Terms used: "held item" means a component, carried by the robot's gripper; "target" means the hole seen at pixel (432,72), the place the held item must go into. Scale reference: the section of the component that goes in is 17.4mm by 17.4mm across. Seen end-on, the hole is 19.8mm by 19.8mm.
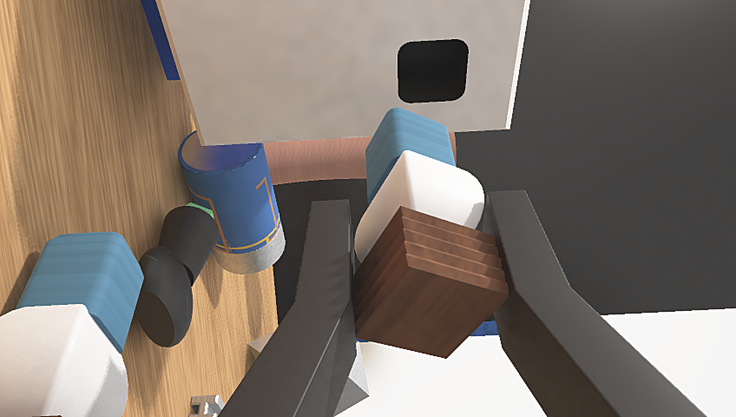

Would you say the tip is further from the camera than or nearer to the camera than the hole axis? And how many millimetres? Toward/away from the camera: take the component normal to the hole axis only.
Further, 4 mm

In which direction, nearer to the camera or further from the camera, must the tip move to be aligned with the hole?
Nearer

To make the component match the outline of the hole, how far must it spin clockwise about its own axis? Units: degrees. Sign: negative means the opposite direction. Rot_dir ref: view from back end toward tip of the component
-27.2

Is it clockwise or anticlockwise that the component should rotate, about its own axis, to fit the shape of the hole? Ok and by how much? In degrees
Anticlockwise, 27.2°

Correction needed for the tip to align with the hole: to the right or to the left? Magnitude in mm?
Right, 10 mm

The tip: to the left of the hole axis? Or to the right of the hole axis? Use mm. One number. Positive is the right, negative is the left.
-10

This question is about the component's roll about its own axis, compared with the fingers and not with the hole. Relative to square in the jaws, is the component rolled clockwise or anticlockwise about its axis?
Clockwise

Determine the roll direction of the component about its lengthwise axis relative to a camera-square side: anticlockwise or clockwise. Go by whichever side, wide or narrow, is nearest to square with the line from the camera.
Clockwise
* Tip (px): (405, 136)
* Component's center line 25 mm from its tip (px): (413, 201)
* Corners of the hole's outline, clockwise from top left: (397, 42), (469, 38), (464, 100), (397, 104)
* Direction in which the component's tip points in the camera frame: [-0.03, -0.69, 0.72]
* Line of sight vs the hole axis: 31.0°

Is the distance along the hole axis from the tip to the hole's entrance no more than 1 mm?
No
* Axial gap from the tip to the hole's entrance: 22 mm
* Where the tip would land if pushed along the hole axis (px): (399, 90)
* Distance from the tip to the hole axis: 11 mm
